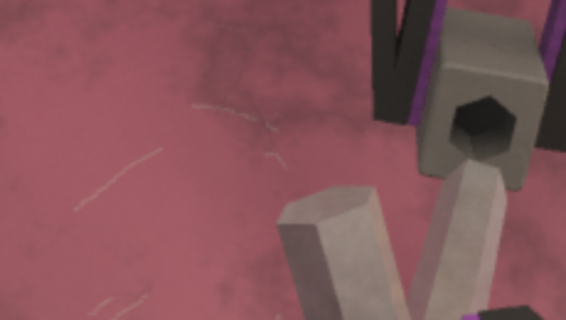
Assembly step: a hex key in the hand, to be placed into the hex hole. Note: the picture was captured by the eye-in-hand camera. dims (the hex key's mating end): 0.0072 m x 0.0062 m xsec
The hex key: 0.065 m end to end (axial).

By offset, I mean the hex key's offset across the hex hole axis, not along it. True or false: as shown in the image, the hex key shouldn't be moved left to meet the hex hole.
True
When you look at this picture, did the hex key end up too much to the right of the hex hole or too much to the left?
left
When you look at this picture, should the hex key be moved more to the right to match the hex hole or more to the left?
right
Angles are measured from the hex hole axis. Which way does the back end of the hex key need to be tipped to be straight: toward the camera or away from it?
The back end needs to be tipped away from the camera.
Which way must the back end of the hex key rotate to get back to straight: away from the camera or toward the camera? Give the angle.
Away from the camera, 3°
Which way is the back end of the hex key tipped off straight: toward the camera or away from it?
The back end is tipped toward the camera.
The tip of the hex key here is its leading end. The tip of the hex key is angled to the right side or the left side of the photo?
It is angled to the right side.
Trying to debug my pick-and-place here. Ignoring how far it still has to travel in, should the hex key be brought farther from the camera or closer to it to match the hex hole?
Closer
